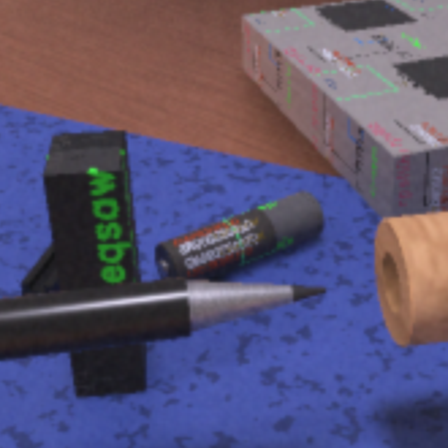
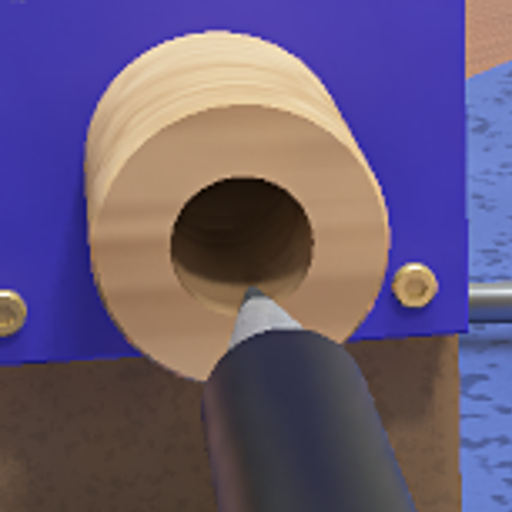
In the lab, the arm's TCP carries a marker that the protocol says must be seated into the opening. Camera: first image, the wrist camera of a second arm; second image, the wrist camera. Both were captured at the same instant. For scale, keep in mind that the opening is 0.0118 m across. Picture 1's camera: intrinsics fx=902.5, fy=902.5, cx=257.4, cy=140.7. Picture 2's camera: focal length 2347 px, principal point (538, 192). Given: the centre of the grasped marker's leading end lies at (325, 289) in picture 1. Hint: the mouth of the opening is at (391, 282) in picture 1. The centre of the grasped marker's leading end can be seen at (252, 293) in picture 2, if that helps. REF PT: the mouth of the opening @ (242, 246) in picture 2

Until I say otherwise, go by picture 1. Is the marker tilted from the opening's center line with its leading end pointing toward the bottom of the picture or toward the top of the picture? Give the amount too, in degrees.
0°
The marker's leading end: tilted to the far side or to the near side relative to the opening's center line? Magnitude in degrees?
0°
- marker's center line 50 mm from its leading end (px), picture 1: (57, 322)
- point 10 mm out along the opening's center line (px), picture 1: (340, 288)
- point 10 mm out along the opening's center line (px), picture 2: (252, 281)
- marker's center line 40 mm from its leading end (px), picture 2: (307, 485)
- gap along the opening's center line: 13 mm
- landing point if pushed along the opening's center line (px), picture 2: (239, 247)
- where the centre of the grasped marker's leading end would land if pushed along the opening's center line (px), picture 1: (391, 281)
